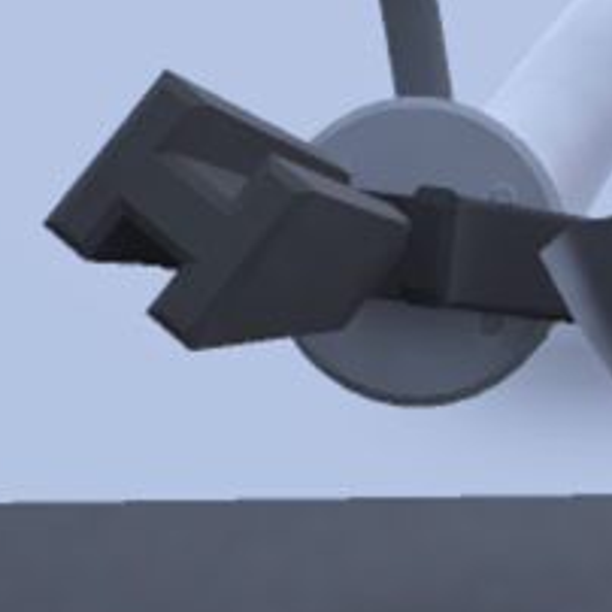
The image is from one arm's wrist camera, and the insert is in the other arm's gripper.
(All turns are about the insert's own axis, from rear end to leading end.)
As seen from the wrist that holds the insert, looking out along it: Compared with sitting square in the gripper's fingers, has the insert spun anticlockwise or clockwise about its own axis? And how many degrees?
31.4° anticlockwise
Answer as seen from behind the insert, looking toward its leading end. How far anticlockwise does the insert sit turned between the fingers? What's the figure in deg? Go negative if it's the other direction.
31.4
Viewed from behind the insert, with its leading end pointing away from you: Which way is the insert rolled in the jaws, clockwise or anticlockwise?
anticlockwise
